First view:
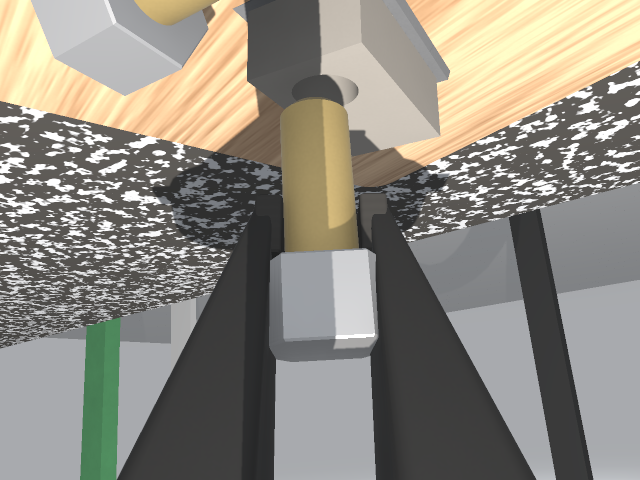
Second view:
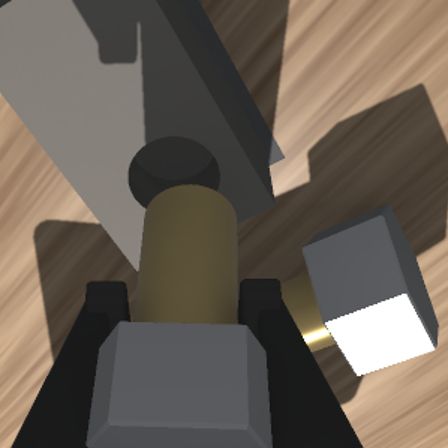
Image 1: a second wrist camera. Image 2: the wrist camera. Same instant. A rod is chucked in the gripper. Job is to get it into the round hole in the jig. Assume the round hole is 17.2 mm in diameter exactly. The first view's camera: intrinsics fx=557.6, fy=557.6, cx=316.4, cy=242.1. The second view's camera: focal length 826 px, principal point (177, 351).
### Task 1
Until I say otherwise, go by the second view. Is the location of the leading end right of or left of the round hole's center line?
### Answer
Right
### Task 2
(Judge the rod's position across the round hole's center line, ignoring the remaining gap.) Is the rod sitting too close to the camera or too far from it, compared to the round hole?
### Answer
Too far
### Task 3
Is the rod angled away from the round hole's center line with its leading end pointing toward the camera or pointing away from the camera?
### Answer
Toward
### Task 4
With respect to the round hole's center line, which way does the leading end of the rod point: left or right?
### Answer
Right
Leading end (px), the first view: (313, 111)
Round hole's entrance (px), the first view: (325, 92)
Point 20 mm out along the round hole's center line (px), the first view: (326, 165)
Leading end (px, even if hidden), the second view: (190, 215)
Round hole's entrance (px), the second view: (174, 178)
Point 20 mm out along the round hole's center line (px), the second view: (174, 240)
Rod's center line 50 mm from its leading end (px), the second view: (180, 438)
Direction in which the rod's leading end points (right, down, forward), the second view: [0.04, -0.74, 0.67]
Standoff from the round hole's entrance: 7.2 mm
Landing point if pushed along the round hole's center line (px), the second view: (190, 194)
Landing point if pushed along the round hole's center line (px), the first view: (313, 85)
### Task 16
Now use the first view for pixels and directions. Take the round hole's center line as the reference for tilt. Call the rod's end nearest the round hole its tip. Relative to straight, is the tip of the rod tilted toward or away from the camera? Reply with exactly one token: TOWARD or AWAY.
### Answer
AWAY
